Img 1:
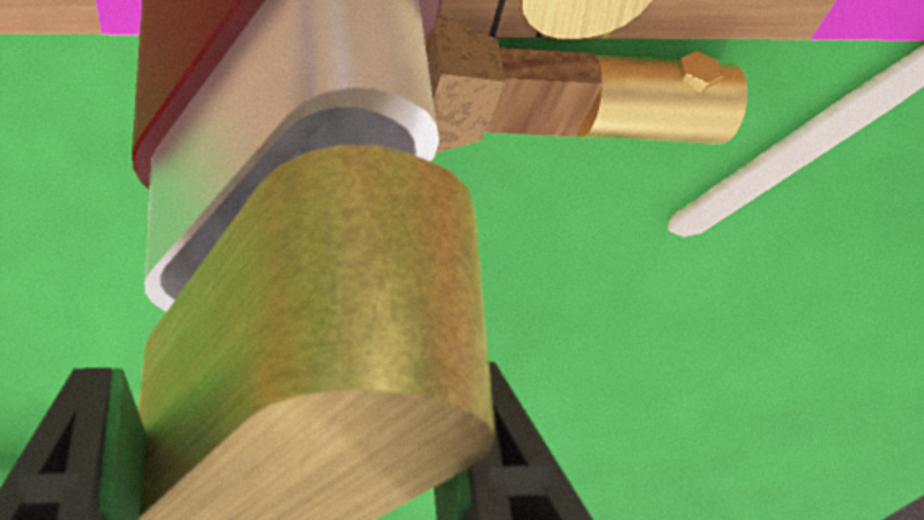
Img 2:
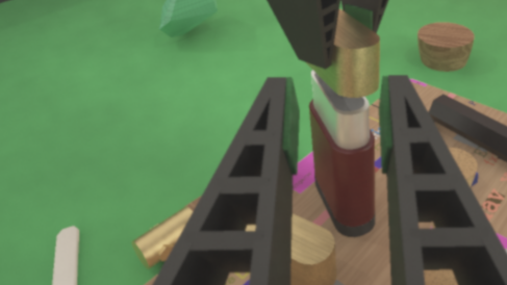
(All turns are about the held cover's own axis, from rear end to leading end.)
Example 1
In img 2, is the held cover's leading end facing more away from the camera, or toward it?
away

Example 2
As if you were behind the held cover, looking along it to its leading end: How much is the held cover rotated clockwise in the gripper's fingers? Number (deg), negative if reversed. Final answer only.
26.6

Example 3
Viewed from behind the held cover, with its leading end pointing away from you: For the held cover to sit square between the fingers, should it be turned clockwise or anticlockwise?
anticlockwise

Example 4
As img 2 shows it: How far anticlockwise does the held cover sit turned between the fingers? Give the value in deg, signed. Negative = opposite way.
-26.6

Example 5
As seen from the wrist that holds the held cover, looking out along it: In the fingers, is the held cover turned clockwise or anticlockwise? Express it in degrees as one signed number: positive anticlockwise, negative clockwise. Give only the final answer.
-26.6
